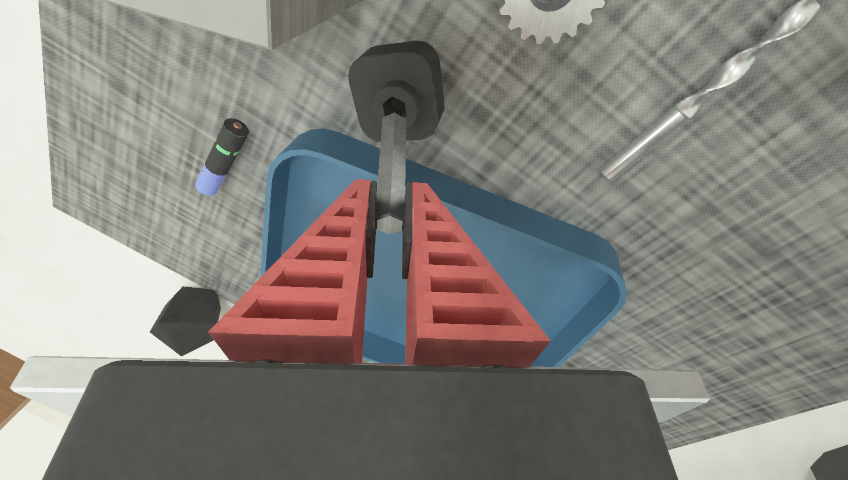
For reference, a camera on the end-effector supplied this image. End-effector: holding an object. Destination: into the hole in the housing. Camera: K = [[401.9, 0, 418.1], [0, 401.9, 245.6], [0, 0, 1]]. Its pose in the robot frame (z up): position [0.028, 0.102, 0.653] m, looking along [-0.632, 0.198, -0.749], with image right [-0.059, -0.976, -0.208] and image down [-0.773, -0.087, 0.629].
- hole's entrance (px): [394, 109]
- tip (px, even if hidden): [394, 123]
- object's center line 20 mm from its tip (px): [392, 166]
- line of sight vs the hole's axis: 26°
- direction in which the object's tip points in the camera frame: [-0.01, -0.80, 0.60]
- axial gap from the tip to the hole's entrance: 13.5 mm
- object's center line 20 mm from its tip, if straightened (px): [375, 152]
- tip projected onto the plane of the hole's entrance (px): [404, 107]
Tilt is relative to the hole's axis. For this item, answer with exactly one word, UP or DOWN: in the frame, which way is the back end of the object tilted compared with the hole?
DOWN
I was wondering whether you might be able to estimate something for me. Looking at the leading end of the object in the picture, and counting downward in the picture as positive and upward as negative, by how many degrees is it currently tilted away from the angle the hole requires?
-13°
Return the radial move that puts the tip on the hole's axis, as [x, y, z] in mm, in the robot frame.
[-0.9, 3.5, 0.0]
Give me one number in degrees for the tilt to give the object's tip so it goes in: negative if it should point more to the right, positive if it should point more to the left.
-12°
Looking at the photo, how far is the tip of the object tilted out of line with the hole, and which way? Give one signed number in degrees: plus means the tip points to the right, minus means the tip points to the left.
-12°
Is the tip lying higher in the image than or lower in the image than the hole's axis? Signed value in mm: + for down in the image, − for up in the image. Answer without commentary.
-1.1
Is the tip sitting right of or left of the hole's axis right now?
right
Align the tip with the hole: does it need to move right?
no
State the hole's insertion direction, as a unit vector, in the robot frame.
[0.00, 0.00, -1.00]
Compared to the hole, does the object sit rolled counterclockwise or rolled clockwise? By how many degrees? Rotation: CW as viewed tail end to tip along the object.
15° clockwise
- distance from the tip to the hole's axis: 3.6 mm
